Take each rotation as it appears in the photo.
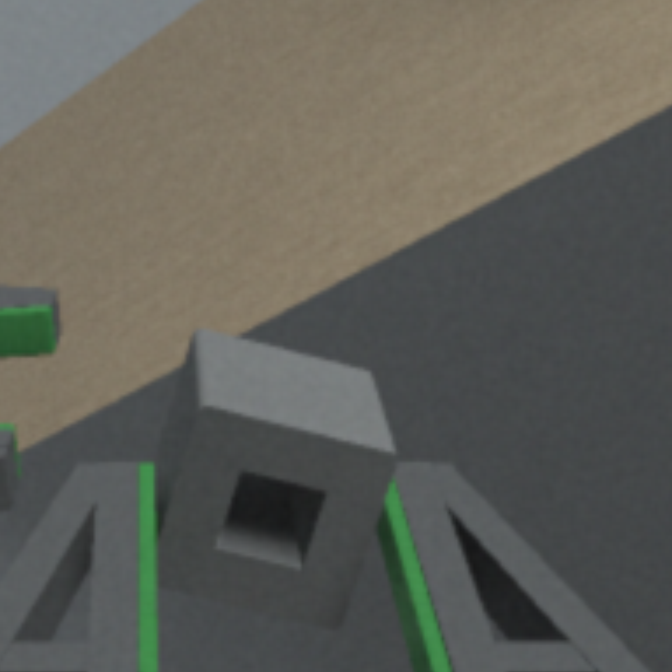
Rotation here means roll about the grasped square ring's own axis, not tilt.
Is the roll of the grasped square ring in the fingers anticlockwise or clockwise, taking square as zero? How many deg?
16° clockwise
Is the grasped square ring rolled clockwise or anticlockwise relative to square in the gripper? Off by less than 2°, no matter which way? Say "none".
Clockwise
